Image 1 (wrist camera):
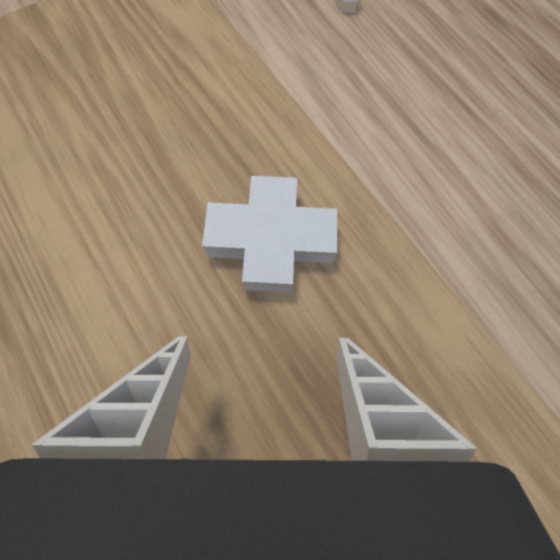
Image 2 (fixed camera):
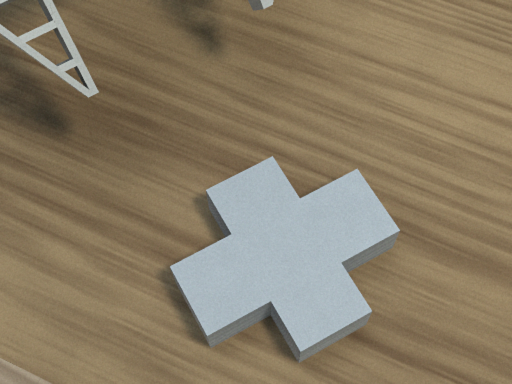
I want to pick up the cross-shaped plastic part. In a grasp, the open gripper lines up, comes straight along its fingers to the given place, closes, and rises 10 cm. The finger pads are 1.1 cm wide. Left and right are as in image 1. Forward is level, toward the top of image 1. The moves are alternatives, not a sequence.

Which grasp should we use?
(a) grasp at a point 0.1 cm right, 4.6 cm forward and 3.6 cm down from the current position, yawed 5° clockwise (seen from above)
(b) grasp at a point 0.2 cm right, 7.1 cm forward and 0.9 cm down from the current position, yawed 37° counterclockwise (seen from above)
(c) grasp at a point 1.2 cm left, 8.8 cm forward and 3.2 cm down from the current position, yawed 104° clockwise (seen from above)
(a)

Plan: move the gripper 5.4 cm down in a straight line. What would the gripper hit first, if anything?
The table
